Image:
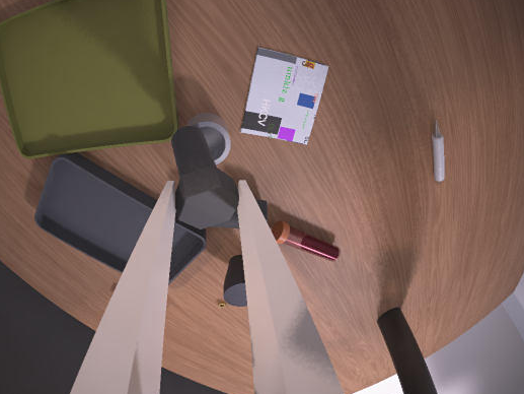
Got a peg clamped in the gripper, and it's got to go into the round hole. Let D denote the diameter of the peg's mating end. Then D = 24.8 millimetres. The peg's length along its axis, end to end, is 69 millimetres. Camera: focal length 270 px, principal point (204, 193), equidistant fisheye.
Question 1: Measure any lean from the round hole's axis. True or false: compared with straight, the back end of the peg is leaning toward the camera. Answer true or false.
false

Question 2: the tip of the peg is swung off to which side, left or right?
left

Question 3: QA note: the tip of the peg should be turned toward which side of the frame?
Right

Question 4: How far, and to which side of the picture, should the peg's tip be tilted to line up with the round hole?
14.6° to the right

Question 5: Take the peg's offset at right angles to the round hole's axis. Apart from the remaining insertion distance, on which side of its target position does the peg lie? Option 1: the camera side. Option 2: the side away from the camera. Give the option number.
1

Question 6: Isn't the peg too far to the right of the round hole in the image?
No

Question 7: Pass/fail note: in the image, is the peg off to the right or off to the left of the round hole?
Off to the left

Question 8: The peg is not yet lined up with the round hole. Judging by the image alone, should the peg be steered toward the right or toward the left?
Toward the right
